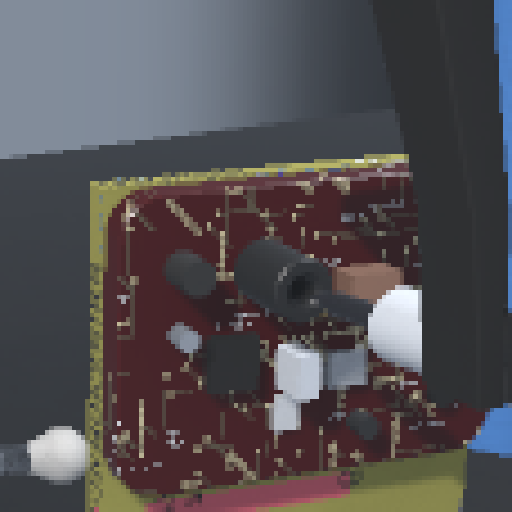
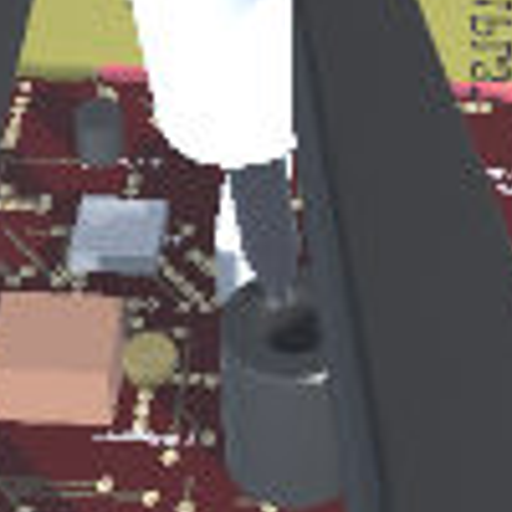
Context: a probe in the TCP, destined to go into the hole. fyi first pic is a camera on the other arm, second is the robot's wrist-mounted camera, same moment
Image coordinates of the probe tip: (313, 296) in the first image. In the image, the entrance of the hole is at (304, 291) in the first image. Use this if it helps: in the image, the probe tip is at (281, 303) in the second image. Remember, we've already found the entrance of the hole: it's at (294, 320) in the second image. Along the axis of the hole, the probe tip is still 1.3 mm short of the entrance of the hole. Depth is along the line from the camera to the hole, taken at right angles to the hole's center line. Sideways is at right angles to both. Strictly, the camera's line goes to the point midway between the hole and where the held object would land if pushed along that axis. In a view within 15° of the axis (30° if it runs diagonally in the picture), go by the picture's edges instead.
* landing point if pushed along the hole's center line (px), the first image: (310, 294)
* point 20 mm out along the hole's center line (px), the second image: (291, 146)
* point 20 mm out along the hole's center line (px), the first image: (363, 321)
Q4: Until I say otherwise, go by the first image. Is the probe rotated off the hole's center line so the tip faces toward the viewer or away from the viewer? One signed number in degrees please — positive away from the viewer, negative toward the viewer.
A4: -3
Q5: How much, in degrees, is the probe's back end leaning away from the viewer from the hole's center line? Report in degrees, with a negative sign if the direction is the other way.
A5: +3
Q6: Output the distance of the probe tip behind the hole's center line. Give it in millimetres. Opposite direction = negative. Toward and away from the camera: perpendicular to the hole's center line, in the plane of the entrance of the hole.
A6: +1
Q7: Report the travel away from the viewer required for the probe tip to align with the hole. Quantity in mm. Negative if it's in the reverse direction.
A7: -1
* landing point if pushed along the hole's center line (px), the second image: (281, 314)
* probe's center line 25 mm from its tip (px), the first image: (401, 325)
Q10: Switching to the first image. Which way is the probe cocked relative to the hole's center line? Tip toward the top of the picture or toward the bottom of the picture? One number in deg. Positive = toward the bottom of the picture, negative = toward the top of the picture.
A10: +5
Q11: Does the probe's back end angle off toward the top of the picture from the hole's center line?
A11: yes
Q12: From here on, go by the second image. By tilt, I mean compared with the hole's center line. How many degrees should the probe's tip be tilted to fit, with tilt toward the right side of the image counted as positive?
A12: -6°
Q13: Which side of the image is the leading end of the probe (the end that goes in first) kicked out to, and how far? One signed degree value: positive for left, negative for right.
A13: -6°
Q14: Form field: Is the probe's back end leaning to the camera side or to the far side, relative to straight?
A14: The back end leans 2° to the camera side.
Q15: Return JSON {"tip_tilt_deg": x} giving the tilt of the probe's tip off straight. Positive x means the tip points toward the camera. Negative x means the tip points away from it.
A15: {"tip_tilt_deg": -2}
